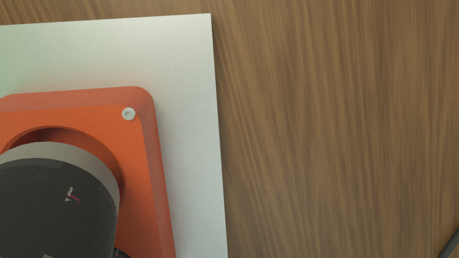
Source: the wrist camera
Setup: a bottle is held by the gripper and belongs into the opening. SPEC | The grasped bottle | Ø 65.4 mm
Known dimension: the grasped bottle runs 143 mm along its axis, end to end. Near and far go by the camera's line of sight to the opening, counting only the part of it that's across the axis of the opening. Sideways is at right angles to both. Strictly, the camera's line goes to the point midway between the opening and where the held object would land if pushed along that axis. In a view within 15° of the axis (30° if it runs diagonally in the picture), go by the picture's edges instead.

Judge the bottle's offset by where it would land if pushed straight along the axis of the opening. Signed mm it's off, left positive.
-1.0 mm

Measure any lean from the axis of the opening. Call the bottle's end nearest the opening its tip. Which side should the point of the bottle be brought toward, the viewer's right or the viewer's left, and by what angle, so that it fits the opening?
The viewer's right, 8°

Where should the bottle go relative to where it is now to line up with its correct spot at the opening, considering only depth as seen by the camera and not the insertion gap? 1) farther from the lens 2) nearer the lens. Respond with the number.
1

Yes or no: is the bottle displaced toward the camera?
Yes

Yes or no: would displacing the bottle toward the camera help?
No
